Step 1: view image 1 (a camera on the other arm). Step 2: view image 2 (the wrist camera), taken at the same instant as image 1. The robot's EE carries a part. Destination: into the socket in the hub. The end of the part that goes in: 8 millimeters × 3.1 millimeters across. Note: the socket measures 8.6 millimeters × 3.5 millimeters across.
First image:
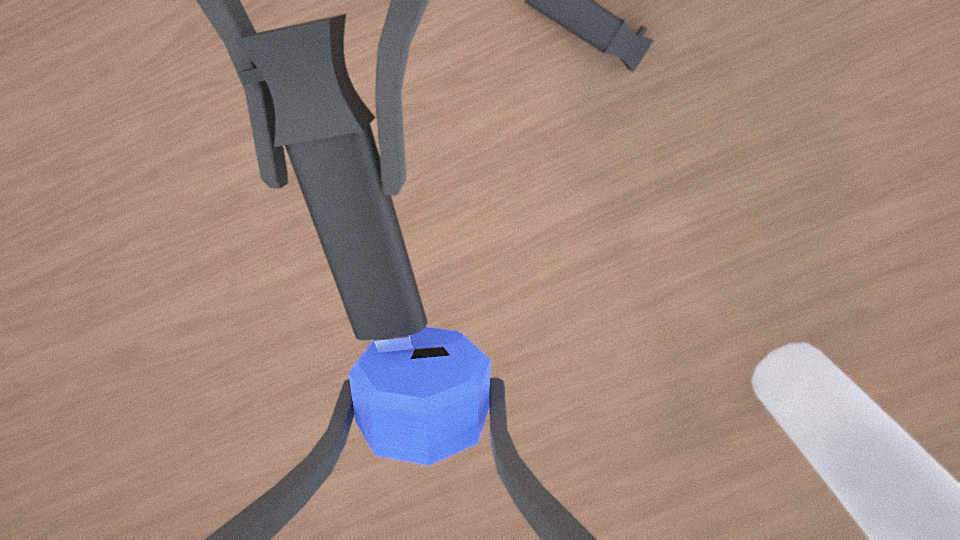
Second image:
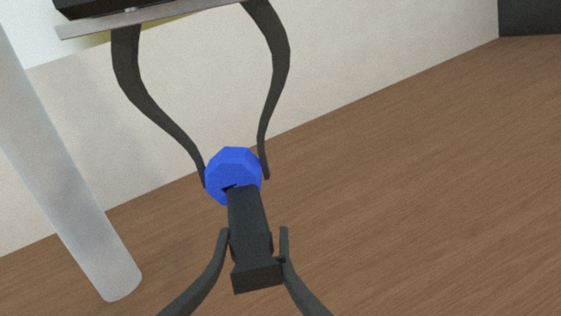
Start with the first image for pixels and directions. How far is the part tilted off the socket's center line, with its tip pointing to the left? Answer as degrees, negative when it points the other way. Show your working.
Tip at (397, 346)
50 mm back along its center line: (323, 123)
If it were straight, that would be at (378, 116)
The difference has a component of 55.9 px to the left
At about 5.69 px/mm, that's 55.9 / 5.69 = 9.8 mm
Its tail end leans asin(9.8 / 50) = 11° that way, so its tip points to the right
So: -11

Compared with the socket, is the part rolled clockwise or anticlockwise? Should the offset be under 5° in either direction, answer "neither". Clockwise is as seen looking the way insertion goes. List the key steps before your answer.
Across its tip, its midline runs from (380, 348) to (414, 344)
Matched to the socket, that would run from (379, 351) to (414, 342)
So it's rolled about 14° clockwise
So: clockwise

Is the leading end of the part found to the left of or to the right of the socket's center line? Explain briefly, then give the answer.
Tip at (397, 346), socket at (429, 352)
Gap along the axis ≈ 2.3 mm
Pushed straight in, it lands at (397, 355)
Its miss has a component of 32.1 px to the left
Scale that way ≈ 4.52 px/mm
Offset = 32.1 / 4.52 = 7.1 mm
So: left

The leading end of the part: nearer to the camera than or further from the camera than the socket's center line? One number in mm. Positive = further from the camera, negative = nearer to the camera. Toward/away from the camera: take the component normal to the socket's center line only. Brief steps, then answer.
The first image: tip at (397, 346), socket at (429, 352)
The second image: tip at (241, 187), socket at (229, 189)
Let g be the gap along the axis, d the offset away from the first image's camera, and s the offset to the right in the first image
s ≈ -7.1 mm
In the first image it looks 1.7 mm out along the axis: 0.81 g + 0.58 d + 0.02 s = 1.7
In the second image it looks 5.7 mm across the axis (right is positive): 0.59 d - 0.81 s = 5.7
Solving: g = 2.3 mm, d = -0.1 mm
So: -0.1

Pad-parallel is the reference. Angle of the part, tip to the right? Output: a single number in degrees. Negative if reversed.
+11
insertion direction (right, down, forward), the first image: [0.00, 0.89, 0.46]
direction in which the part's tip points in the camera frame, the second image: [-0.18, -0.37, 0.91]
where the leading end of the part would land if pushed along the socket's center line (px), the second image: (242, 185)

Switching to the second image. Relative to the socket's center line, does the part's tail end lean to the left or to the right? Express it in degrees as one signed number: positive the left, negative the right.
-9

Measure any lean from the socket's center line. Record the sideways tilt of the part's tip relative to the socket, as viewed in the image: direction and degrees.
Left, 9°
